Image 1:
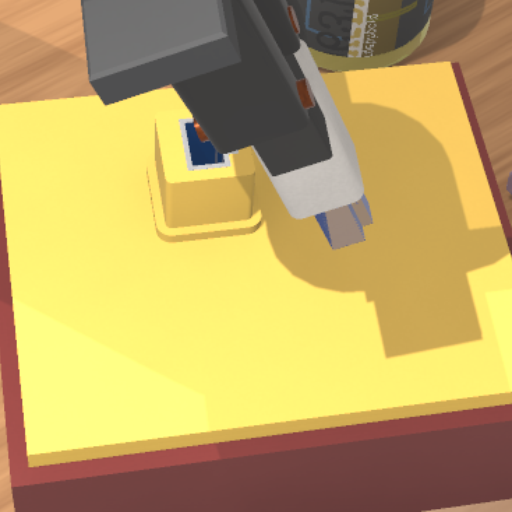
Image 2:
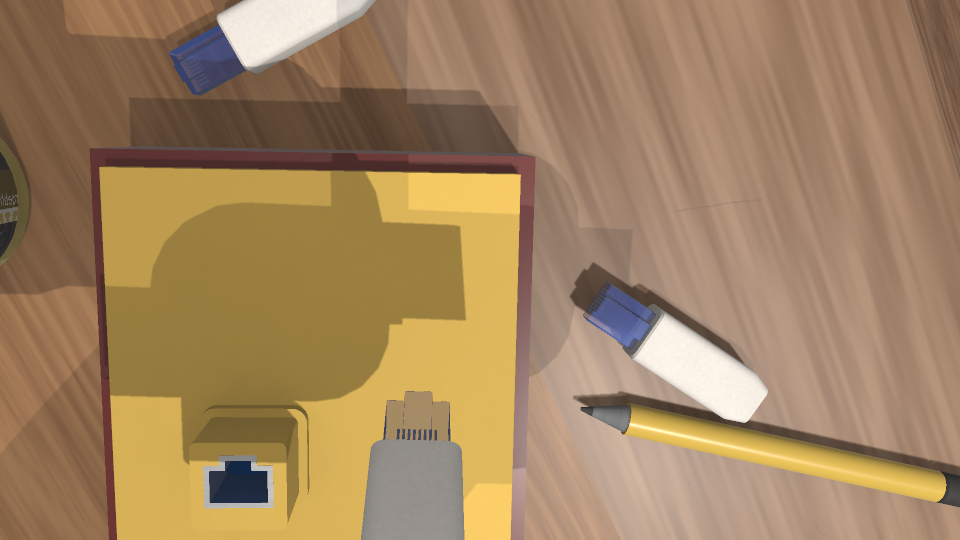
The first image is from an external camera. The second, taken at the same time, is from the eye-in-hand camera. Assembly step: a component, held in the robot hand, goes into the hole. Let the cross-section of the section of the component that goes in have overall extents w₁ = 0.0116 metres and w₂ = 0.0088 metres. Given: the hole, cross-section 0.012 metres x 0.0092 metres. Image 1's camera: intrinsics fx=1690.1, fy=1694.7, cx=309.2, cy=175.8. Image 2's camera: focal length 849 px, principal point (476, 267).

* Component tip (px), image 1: (344, 221)
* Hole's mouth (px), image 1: (204, 142)
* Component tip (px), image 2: (417, 414)
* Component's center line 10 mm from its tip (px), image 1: (330, 194)

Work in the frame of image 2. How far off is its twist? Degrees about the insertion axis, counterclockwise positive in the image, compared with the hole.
-2
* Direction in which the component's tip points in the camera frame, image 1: [0.29, 0.54, 0.79]
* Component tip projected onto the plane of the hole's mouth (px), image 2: (419, 386)
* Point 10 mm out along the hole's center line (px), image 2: (227, 507)

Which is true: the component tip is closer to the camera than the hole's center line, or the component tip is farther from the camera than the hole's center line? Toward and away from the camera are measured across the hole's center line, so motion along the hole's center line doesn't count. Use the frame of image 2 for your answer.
Closer

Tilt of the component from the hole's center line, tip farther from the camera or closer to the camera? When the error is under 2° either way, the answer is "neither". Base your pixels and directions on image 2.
Closer

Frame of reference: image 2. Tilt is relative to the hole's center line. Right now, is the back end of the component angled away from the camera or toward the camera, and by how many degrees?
Away from the camera, 20 degrees
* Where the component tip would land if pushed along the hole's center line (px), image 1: (337, 273)
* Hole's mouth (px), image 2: (238, 487)
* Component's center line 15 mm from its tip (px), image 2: (415, 470)
